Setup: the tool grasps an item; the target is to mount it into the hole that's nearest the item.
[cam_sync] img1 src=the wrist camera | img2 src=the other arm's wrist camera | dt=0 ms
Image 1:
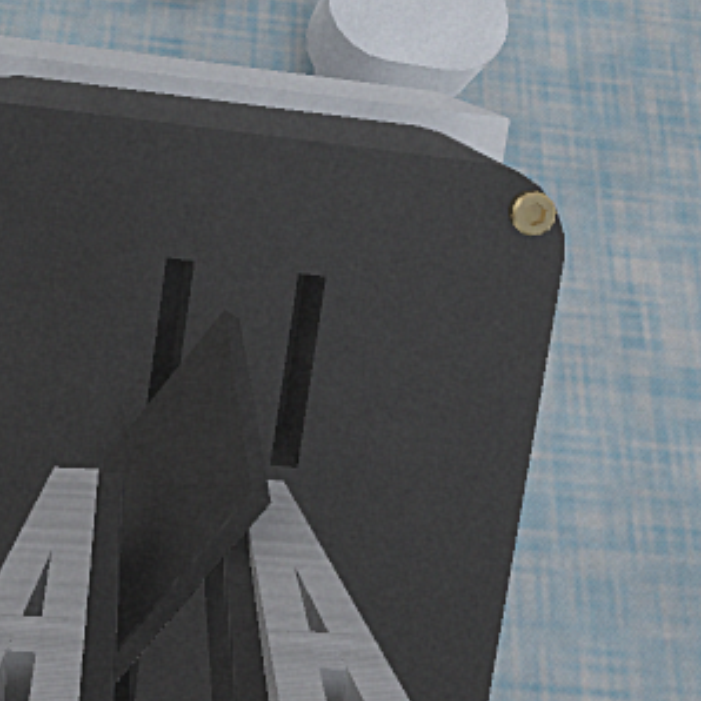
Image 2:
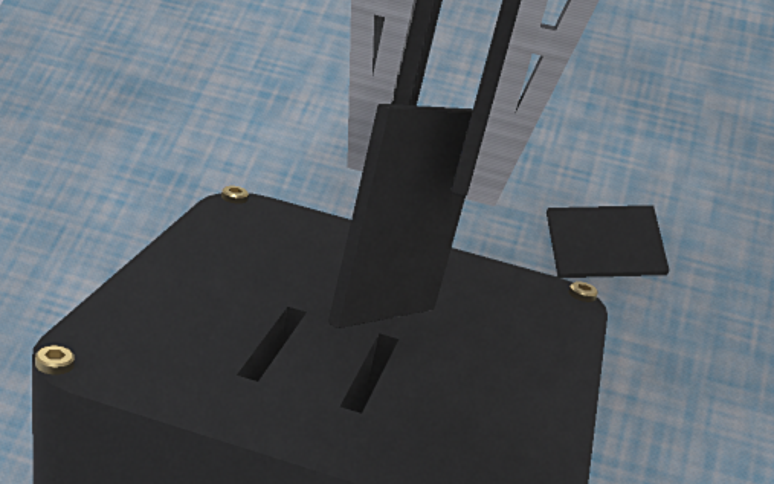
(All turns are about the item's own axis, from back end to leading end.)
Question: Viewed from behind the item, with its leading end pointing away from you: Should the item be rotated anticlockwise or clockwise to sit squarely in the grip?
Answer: Anticlockwise
